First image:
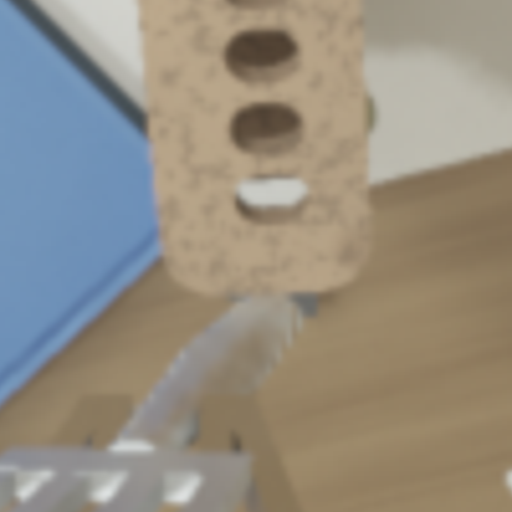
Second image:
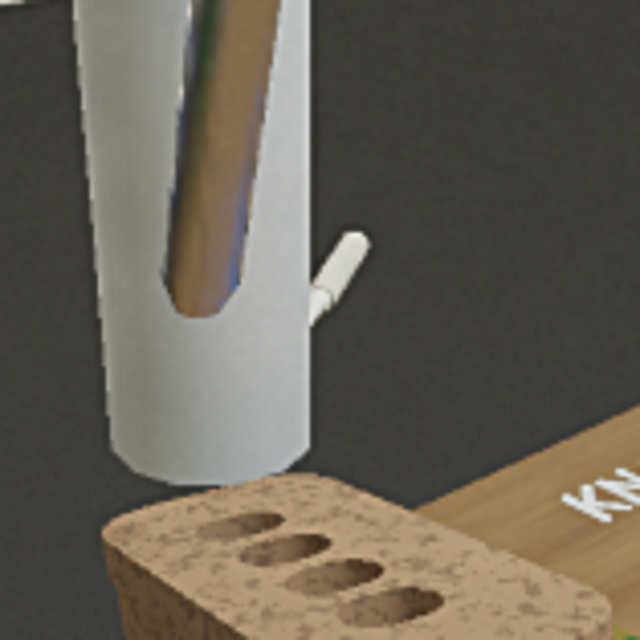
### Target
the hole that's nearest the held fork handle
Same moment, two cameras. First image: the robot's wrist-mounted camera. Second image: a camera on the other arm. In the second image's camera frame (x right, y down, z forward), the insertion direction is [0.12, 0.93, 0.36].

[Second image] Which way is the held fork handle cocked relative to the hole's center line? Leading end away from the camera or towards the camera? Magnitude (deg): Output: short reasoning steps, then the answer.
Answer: If it were straight, the held fork handle would be seen about 81° from end-on
It's seen about 56° from end-on
Its rear end leans 81 - 56 = 25° towards the camera, so its leading end points away from the camera
Final answer: Away, 25°
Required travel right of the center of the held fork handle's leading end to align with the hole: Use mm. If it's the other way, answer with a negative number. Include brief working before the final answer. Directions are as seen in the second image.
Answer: Leading end at x=197, y=307, hole at x=240, y=525
Gap along the axis ≈ 26.2 mm
Pushed straight in, it lands at x=228, y=519
Its miss has a component of 11.3 px left
Scale that way ≈ 8.2 px/mm
Offset = 11.3 / 8.2 = 1.4 mm
Final answer: 1.4
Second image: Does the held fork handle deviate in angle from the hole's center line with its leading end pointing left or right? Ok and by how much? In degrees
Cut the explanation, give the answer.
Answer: Left, 13°
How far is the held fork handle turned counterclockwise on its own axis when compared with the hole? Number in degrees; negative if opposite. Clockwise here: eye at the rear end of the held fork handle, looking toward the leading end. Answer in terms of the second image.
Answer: -3
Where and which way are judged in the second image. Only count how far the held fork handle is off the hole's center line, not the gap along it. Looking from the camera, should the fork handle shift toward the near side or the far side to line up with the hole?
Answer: Near side
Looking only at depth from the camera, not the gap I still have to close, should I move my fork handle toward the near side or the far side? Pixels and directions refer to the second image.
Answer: Toward the near side.
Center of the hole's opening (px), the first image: x=271, y=199
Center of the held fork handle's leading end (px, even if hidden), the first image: x=270, y=318
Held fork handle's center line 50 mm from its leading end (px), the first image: x=231, y=358
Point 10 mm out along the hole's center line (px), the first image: x=270, y=234
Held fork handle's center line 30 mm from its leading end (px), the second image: x=228, y=63
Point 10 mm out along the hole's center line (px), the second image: x=229, y=446
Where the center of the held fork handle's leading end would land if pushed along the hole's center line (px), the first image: x=272, y=220
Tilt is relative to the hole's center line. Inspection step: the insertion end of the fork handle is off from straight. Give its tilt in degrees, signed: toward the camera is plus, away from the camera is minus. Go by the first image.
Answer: -28°
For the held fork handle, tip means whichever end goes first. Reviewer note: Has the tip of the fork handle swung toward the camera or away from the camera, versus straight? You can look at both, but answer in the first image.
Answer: The tip has swung 28° away from the camera.
